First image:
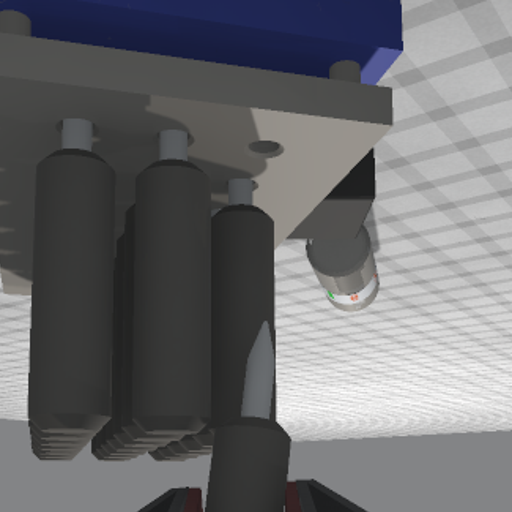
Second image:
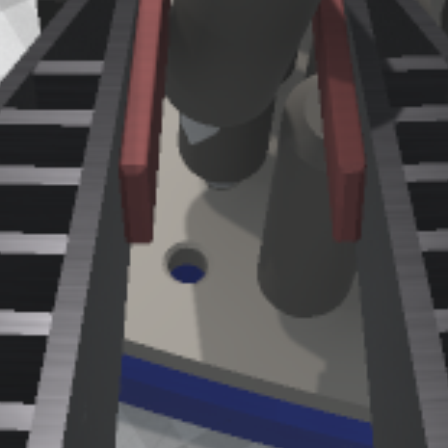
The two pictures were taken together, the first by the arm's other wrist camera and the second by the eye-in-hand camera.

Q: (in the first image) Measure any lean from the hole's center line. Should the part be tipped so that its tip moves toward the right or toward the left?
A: Its tip should move toward the left.

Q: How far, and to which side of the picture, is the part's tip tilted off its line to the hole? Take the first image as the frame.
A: 7° to the right

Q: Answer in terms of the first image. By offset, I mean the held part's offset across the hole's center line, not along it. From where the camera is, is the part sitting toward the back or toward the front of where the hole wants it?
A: back

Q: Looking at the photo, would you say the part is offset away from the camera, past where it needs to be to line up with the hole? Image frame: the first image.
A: Yes

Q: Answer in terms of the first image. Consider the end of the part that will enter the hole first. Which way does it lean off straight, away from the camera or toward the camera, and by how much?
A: Away from the camera, 8°
